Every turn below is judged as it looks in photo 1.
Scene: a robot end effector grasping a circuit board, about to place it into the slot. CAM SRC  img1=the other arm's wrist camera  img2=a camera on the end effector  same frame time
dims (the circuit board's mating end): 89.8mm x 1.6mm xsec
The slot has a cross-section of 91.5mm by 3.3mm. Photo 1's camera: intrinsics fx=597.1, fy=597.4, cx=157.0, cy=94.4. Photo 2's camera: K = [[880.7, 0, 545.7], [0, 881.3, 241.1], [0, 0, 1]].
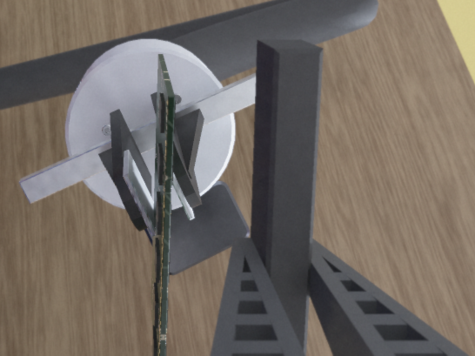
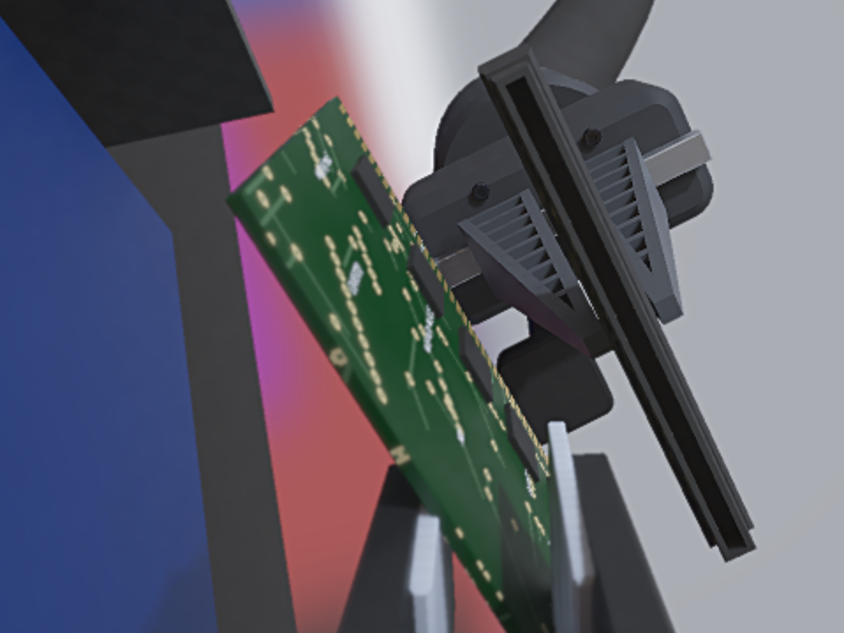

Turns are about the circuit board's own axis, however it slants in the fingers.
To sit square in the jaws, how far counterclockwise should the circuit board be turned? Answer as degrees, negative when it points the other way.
26

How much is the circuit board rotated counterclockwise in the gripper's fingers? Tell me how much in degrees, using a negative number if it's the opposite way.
-26

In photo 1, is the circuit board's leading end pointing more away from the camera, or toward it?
Toward
